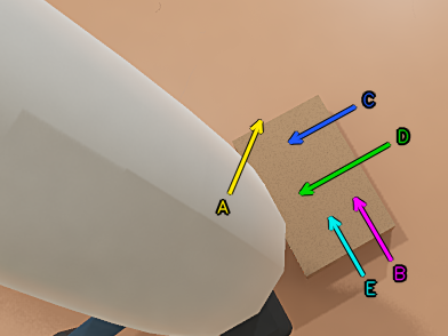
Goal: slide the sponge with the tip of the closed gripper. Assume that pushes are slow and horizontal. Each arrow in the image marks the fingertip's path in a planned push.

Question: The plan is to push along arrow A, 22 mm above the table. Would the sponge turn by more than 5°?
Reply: Yes
